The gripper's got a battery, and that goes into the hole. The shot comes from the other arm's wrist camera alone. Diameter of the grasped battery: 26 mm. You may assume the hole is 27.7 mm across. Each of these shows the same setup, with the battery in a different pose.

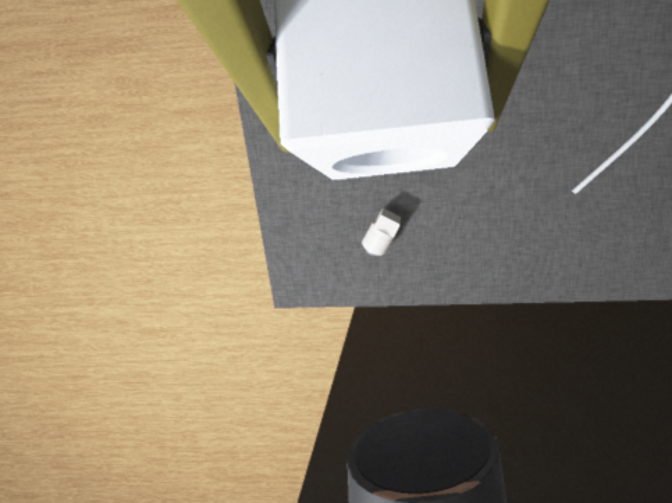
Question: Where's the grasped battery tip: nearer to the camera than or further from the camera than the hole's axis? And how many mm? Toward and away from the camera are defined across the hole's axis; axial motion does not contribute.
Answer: 22.8 mm nearer

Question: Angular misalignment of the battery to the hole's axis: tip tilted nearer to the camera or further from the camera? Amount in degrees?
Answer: 4° further

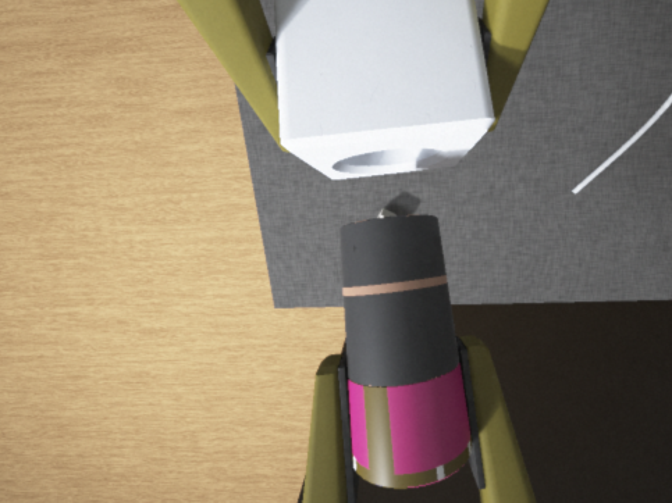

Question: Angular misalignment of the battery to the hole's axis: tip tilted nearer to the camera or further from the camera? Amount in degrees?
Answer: 7° further

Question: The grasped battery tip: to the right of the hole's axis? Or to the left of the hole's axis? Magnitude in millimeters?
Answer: 2.1 mm left

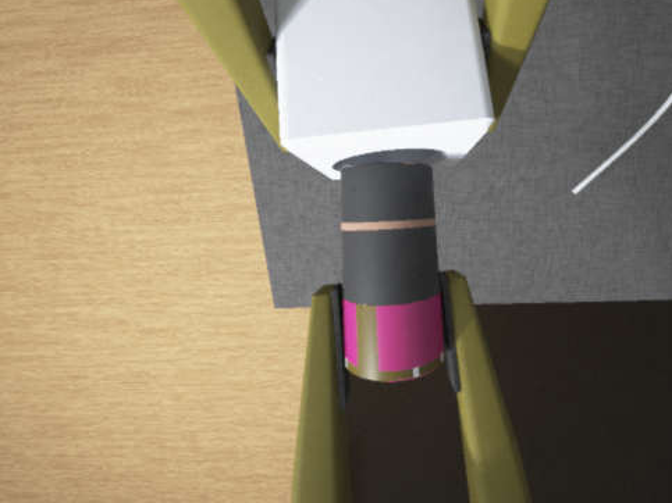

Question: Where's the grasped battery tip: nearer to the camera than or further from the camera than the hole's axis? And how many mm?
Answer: 3.6 mm further

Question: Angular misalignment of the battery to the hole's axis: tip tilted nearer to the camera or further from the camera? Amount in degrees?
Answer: 2° nearer

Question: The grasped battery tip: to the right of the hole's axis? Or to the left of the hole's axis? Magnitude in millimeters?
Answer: 1.3 mm left

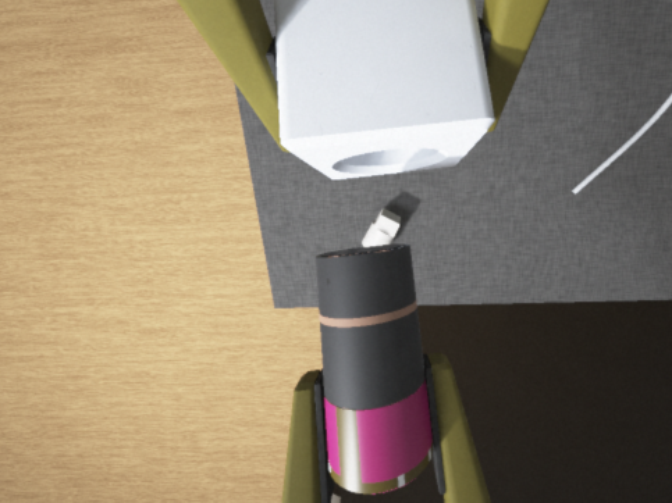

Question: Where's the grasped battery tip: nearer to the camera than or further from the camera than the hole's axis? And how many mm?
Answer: 5.8 mm further

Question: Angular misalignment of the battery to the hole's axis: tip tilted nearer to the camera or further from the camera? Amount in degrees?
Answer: 0°

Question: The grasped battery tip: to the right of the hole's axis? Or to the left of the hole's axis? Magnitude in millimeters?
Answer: 9.6 mm left
